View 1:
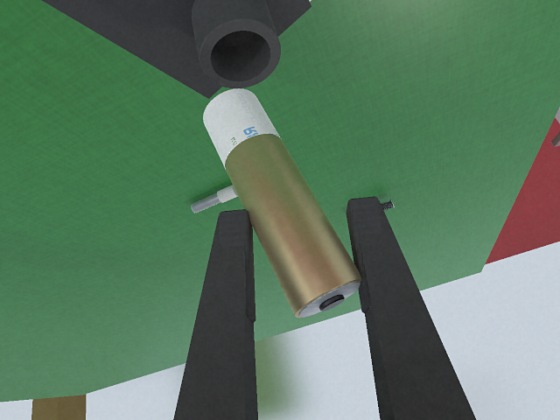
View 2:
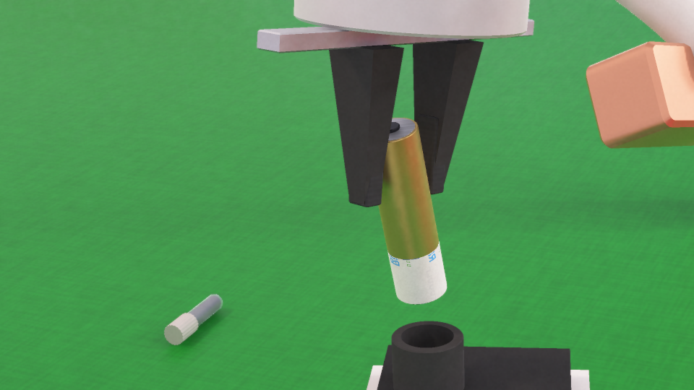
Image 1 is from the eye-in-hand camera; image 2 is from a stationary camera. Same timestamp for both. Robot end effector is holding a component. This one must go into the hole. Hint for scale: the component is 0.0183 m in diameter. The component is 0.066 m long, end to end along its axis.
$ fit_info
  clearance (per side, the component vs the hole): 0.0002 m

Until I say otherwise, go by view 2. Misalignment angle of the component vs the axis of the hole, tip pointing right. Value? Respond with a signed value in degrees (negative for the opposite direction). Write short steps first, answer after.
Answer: Tip at (421, 290)
50 mm back along its center line: (398, 168)
If it were straight, that would be at (417, 157)
The difference has a component of 19.4 px left
At about 2.93 px/mm, that's 19.4 / 2.93 = 6.6 mm
Its back end leans asin(6.6 / 50) = 8° that way, so its tip points right
Answer: 8

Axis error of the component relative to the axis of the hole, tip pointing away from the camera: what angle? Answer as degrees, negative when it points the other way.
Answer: 9

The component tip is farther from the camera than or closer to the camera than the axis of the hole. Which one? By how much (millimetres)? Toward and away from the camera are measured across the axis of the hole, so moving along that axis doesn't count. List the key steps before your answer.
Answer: View 2: tip at (421, 290), hole at (427, 336)
View 1: tip at (231, 111), hole at (241, 57)
Let g be the gap along the axis, d the offset away from view 2's camera, and s the offset to the right in view 2
s ≈ -1.5 mm
In view 2 it looks 16.2 mm out along the axis: 0.9 g + 0.44 d = 16.2
In view 1 it looks -7.3 mm across the axis (right is positive): -0.78 d - 0.62 s = -7.3
Solving: g = 12.8 mm, d = 10.6 mm
Answer: 10.6 mm farther
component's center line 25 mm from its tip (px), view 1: (262, 172)
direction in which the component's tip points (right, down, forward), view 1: [-0.42, -0.80, 0.43]
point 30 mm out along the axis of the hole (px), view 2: (425, 257)
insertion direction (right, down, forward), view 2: [0.05, 0.94, 0.34]
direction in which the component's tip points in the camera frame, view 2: [0.19, 0.86, 0.47]
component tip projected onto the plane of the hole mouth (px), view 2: (422, 323)
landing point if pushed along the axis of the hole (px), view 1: (224, 82)

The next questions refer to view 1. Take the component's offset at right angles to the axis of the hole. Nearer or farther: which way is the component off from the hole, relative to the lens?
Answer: Farther

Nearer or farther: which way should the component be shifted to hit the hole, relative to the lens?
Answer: Nearer
